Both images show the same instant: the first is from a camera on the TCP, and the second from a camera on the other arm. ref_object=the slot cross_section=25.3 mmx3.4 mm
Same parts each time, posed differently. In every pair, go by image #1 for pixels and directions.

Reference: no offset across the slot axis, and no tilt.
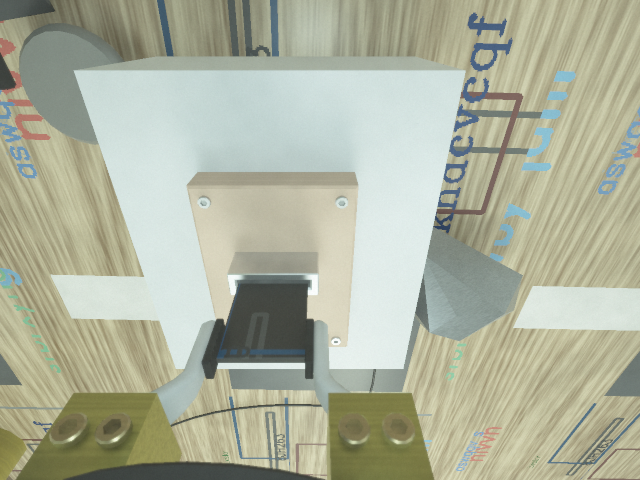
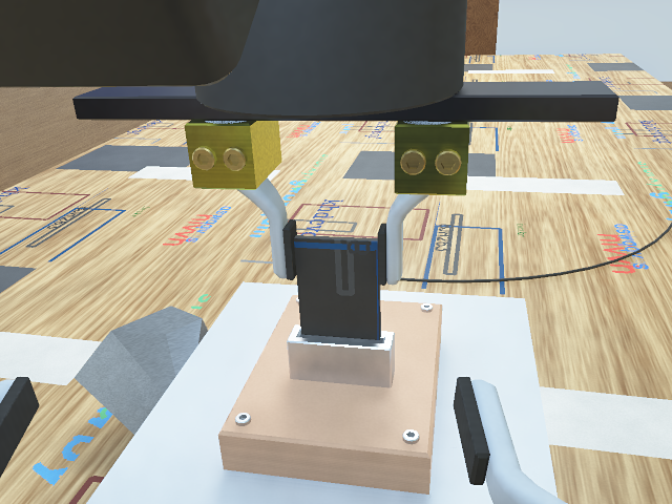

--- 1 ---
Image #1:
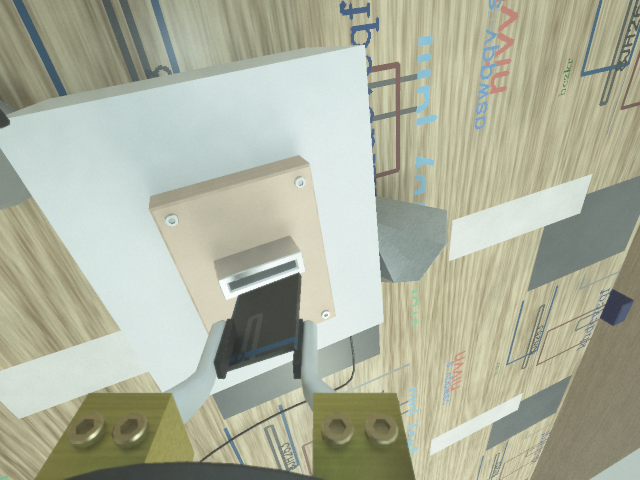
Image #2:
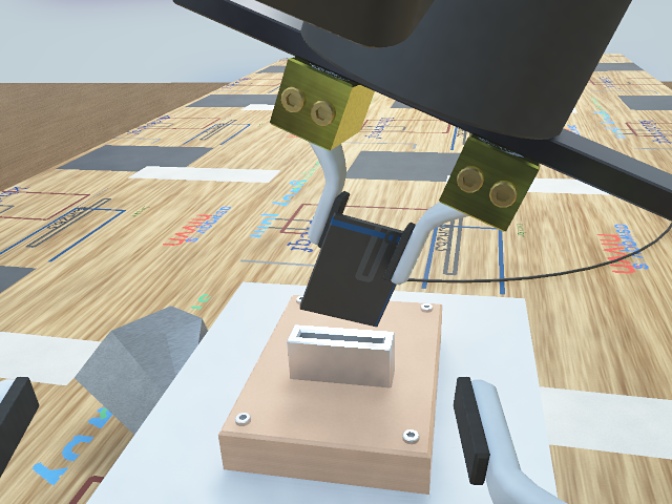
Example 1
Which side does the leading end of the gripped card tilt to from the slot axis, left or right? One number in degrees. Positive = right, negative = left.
21
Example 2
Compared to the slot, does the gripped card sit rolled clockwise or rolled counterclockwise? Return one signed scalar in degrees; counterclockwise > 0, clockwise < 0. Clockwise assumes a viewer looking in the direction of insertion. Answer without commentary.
16
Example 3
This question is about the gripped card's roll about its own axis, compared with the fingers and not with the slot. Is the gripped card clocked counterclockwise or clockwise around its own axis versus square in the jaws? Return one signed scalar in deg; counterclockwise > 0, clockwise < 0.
25
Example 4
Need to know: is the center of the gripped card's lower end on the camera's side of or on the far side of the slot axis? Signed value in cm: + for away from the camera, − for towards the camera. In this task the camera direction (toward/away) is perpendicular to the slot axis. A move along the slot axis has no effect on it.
-0.03
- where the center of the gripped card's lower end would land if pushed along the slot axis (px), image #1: (264, 274)

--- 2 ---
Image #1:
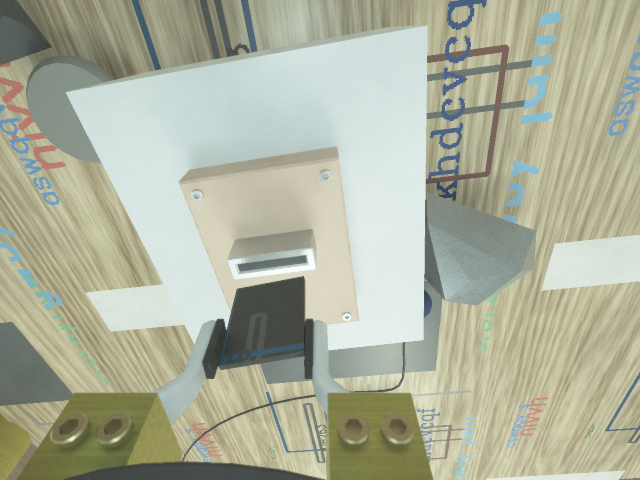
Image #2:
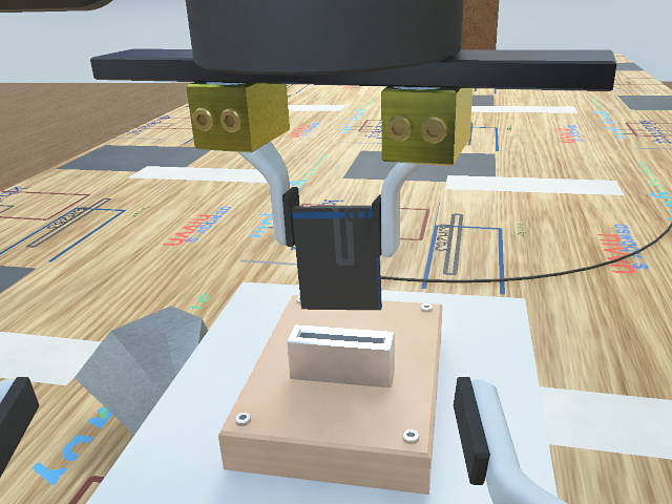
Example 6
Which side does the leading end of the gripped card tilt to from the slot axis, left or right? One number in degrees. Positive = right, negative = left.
-2
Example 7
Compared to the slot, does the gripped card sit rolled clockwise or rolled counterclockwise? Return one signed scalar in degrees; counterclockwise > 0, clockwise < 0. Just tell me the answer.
3
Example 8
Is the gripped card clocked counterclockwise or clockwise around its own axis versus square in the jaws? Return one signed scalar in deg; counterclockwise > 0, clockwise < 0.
12
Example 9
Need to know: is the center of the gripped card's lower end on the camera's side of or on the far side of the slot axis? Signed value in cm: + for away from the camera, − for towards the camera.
0.24
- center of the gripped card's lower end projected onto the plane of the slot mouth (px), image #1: (273, 270)

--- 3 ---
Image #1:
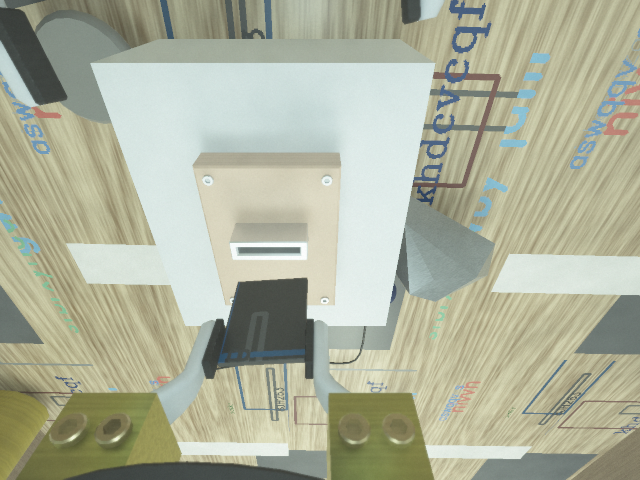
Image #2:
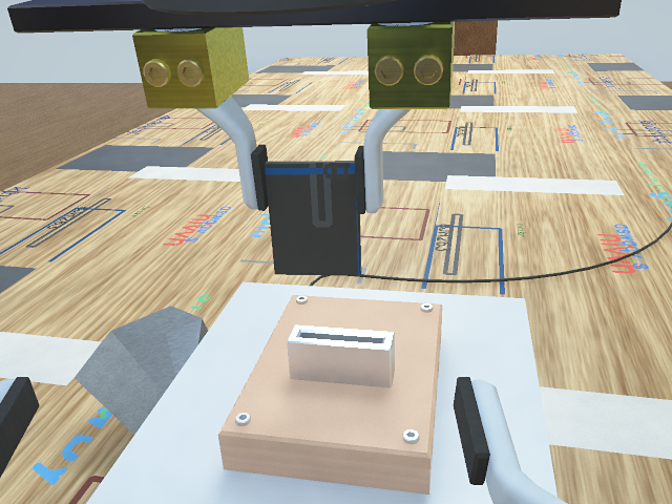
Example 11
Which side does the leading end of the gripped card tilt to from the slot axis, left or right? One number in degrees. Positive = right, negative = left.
0
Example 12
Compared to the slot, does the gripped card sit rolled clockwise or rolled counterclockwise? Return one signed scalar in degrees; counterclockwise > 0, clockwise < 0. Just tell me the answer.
5
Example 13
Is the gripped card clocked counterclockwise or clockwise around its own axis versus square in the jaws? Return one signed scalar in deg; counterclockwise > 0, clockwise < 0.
5
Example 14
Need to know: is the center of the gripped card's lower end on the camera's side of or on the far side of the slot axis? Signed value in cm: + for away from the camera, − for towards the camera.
-0.62
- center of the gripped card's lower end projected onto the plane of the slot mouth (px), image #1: (279, 240)

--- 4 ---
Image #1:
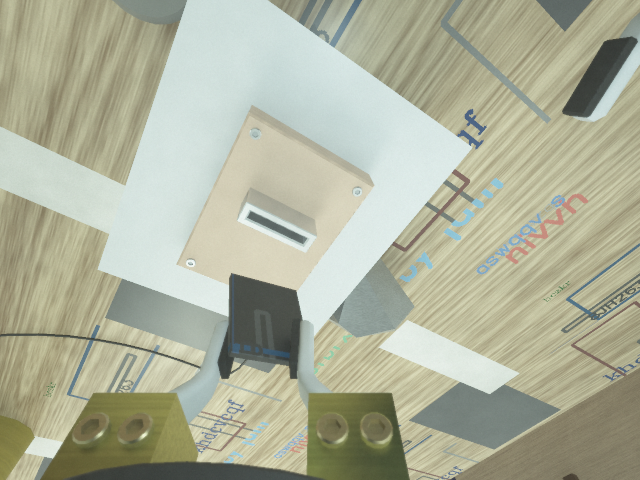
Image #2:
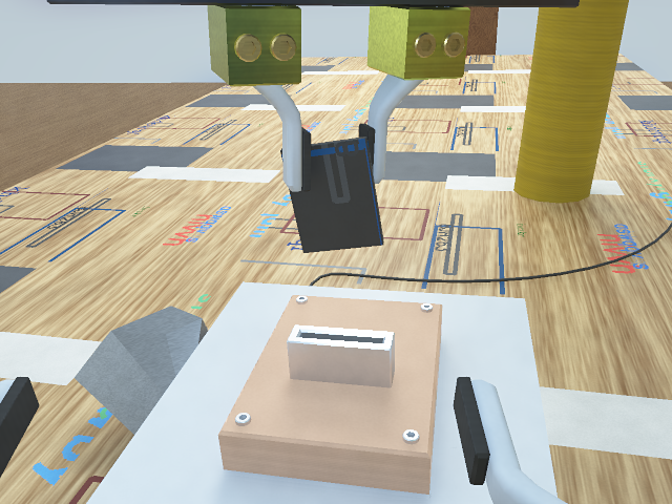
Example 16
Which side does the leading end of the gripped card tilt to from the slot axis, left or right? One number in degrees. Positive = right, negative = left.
-8
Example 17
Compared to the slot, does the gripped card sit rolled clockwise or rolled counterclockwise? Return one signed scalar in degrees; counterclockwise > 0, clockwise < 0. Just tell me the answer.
3
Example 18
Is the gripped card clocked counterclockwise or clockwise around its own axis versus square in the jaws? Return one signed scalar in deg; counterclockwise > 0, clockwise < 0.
-28
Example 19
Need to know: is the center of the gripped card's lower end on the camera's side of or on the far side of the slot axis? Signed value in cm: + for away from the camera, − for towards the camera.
0.73
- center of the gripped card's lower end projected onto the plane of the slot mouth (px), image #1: (268, 243)
